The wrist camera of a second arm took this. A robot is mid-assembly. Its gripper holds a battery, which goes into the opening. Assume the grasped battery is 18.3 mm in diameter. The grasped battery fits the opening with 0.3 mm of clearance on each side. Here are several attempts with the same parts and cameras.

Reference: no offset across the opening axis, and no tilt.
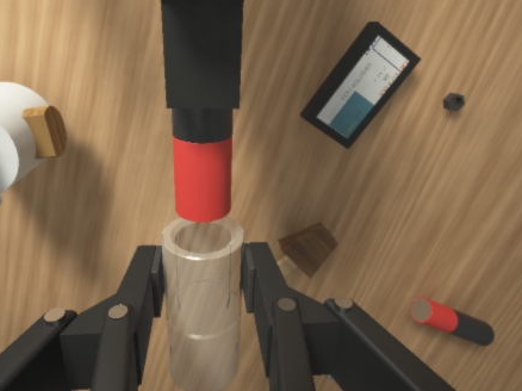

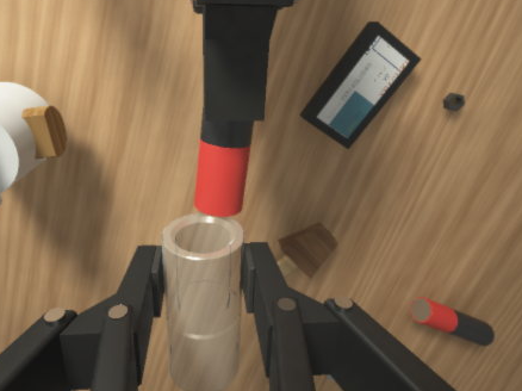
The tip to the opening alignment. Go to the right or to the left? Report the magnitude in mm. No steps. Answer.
Left, 5.2 mm
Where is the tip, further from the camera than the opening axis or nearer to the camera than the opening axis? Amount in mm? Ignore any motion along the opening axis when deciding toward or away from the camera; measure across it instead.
Further, 14.7 mm
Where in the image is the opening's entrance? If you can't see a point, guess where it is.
(203, 232)

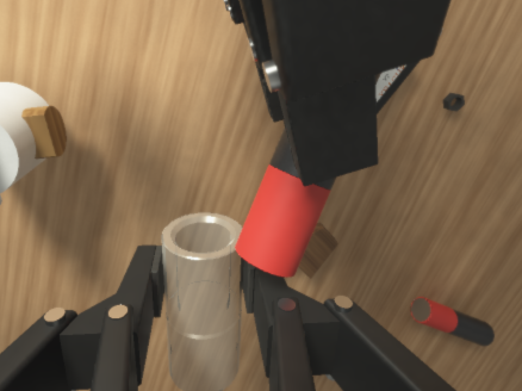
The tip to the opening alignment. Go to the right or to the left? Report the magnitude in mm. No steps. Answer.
Left, 19.0 mm
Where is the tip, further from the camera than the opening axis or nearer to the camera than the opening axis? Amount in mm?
Nearer, 19.2 mm
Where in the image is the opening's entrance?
(203, 232)

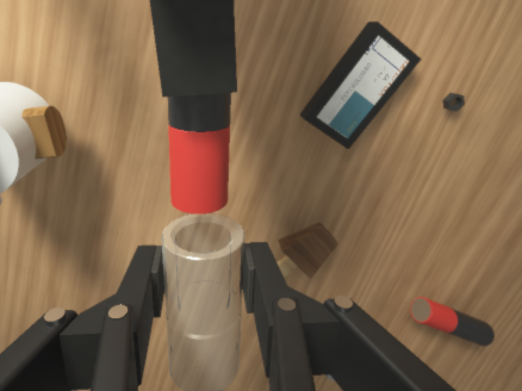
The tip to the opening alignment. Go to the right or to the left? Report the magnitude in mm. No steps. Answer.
Right, 1.2 mm
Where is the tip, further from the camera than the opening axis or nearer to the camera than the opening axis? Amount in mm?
Nearer, 1.3 mm
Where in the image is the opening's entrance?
(203, 232)

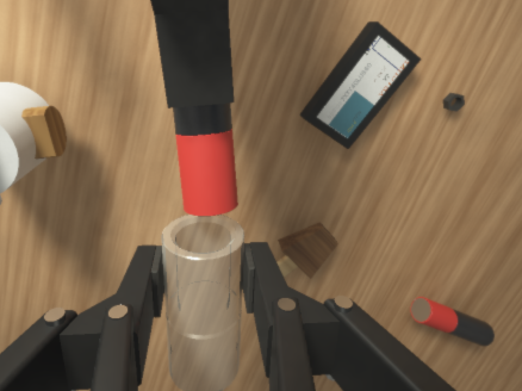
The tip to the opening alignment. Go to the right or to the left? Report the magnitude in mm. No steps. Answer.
Left, 2.6 mm
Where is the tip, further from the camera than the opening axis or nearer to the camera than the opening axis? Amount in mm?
Further, 1.9 mm
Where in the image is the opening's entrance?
(203, 232)

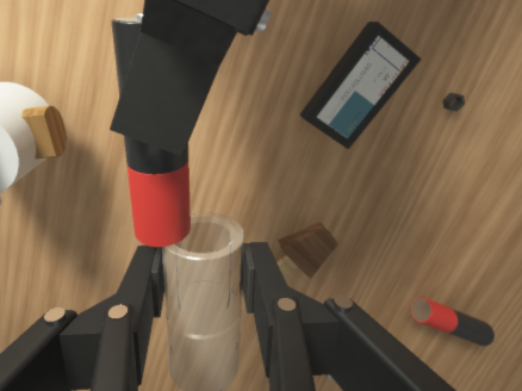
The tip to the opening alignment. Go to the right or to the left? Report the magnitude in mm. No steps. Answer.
Right, 13.4 mm
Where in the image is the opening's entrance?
(203, 232)

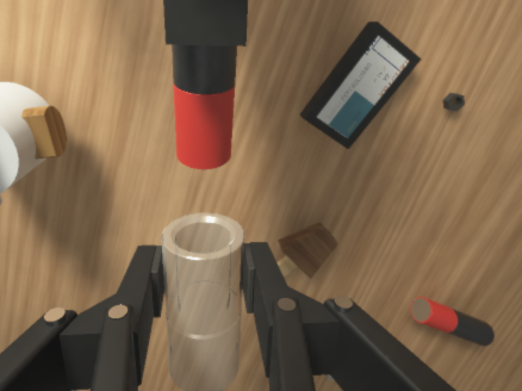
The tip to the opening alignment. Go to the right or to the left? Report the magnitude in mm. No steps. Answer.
Left, 0.4 mm
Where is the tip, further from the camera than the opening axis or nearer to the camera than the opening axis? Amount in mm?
Further, 8.3 mm
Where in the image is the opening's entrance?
(203, 232)

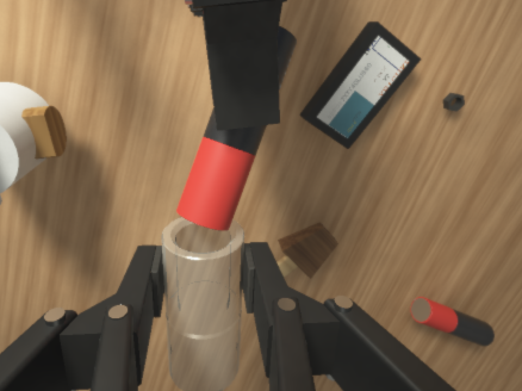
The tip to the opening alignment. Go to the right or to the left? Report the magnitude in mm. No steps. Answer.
Right, 0.3 mm
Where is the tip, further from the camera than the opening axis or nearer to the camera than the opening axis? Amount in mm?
Nearer, 2.2 mm
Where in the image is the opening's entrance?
(203, 232)
